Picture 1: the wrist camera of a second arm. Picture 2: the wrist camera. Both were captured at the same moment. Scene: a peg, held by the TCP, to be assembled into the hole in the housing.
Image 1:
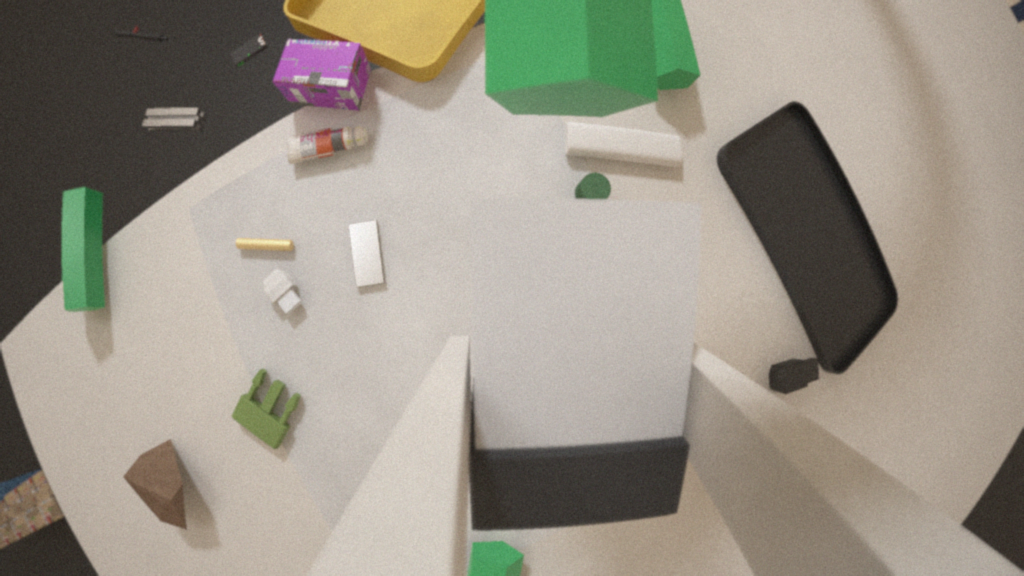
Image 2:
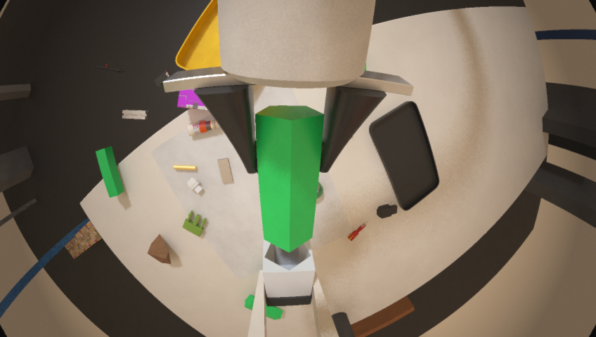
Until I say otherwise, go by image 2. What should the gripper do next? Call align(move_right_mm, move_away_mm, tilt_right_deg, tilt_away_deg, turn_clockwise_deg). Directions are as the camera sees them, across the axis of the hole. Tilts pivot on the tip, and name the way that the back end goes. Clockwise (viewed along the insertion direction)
align(-0.2, -0.3, 0, 0, 0)
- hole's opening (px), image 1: [569, 201]
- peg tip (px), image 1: [569, 101]
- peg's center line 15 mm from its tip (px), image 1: [567, 40]
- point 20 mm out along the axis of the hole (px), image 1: [569, 112]
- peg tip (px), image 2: [287, 233]
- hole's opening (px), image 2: [287, 251]
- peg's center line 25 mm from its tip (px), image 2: [287, 209]
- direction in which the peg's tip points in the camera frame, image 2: [-0.03, 0.88, 0.48]
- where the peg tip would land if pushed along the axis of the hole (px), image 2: [287, 250]
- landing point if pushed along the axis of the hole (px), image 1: [570, 201]
